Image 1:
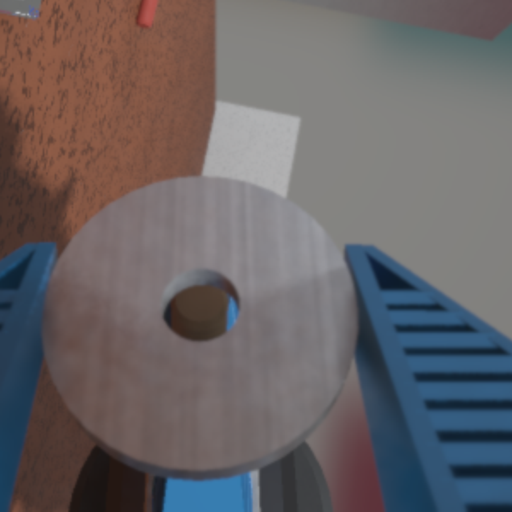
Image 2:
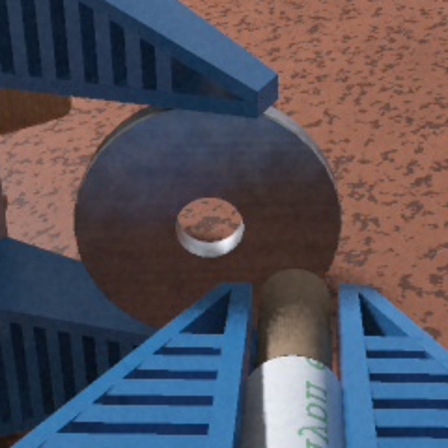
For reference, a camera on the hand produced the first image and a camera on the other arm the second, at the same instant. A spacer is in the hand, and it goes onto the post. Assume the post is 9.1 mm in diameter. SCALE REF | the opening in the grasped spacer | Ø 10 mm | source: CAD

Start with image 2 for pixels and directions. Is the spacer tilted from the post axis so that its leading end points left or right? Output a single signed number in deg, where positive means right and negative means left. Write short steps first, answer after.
Leading end at [209, 227]
10 mm back along its center line: [211, 196]
If it were straight, that would be at [215, 195]
The difference has a component of 4.5 px left
At about 6.31 px/mm, that's 4.5 / 6.31 = 0.7 mm
Its back end leans asin(0.7 / 10) = 4° that way, so its leading end points right
So: 4

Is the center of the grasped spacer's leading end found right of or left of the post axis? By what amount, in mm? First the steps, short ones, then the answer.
Leading end at [209, 227], post at [294, 294]
Gap along the axis ≈ 16.3 mm
Pushed straight on, it lands at [197, 291]
Its miss has a component of 97.4 px left
Scale that way ≈ 7.63 px/mm
Offset = 97.4 / 7.63 = 12.8 mm
So: Left, 12.8 mm

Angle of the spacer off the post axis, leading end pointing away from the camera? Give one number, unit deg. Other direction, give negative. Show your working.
Leading end at [209, 227]
10 mm back along its center line: [211, 196]
If it were straight, that would be at [215, 195]
The difference has a component of 1.8 px farther from the camera
At about 5.53 px/mm, that's 1.8 / 5.53 = 0.3 mm
Its back end leans asin(0.3 / 10) = 2° that way, so its leading end points closer to the camera
So: -2

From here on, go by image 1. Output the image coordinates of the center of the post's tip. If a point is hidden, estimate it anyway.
[199, 299]

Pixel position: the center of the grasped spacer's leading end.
[201, 319]

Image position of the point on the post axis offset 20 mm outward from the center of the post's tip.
[200, 222]

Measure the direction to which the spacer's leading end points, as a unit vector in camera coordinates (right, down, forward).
[-0.01, 0.66, 0.75]

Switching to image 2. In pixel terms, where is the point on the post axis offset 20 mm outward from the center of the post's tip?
[296, 217]

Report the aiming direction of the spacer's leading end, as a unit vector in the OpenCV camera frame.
[0.08, 0.37, -0.93]

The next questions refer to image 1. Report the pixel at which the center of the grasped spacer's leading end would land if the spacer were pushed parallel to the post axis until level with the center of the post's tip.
[200, 377]
